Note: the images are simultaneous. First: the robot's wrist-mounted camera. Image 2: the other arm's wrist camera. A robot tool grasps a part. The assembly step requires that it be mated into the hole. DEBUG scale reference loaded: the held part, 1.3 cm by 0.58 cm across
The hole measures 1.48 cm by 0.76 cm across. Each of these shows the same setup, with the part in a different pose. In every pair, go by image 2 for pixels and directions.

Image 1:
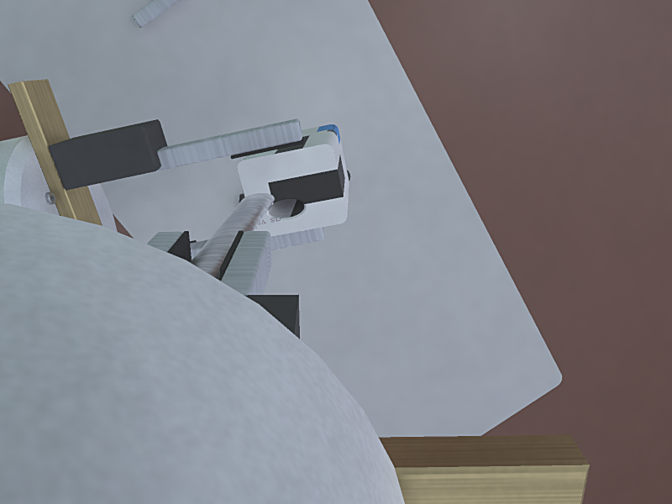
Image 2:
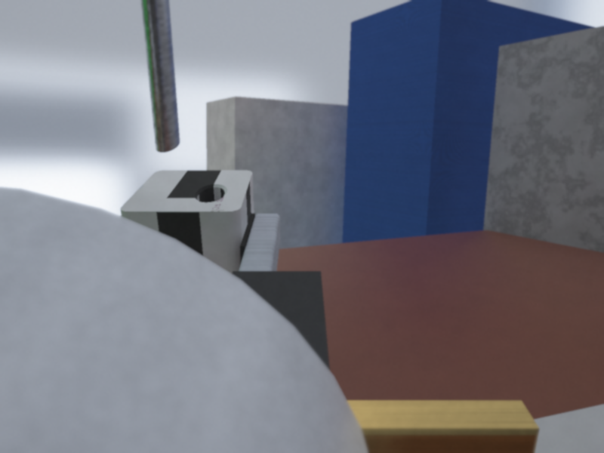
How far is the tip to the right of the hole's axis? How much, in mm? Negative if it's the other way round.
-10

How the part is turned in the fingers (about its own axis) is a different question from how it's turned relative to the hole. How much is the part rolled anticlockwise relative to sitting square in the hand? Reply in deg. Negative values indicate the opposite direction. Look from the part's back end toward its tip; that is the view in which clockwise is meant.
13
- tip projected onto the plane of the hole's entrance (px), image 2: (174, 200)

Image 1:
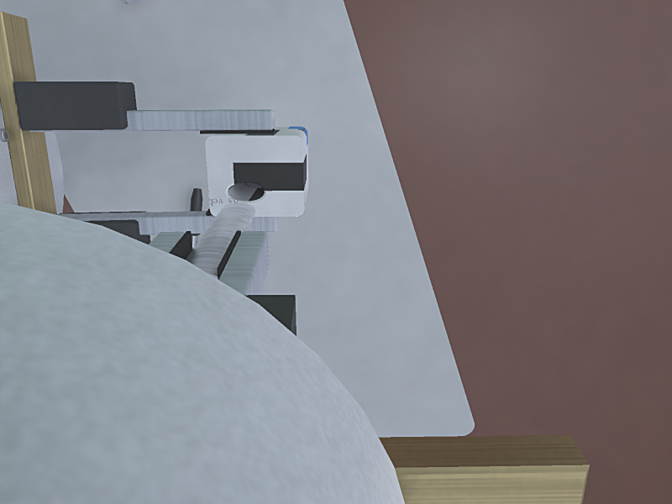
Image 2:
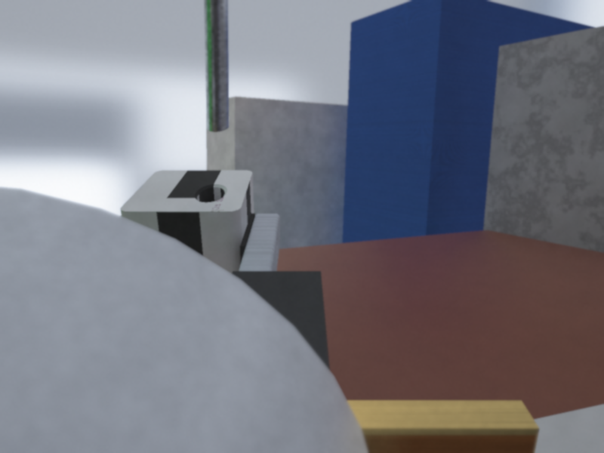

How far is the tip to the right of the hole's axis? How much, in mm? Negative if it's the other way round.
3

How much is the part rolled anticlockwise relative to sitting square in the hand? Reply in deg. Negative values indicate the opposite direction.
0
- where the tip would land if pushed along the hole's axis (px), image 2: (222, 192)

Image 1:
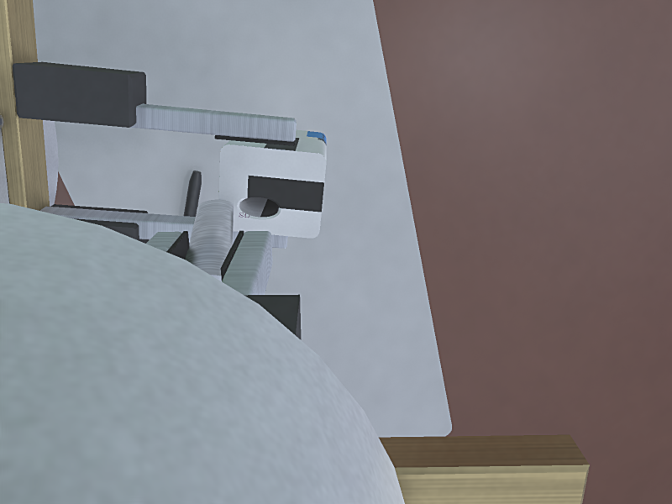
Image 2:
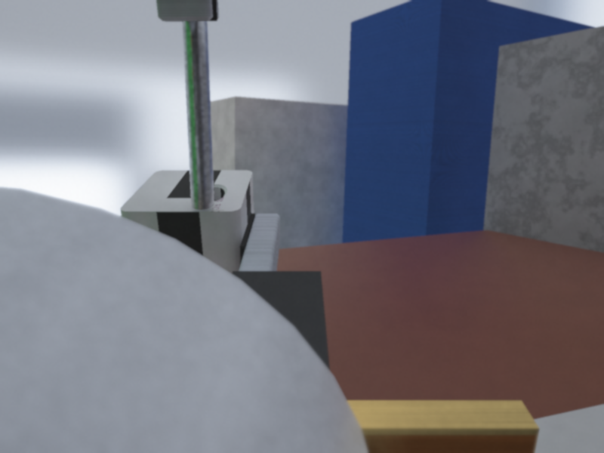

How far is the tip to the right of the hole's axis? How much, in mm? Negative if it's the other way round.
-2

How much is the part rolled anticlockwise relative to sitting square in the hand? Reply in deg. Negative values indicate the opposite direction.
0
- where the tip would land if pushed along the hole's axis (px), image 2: (203, 212)
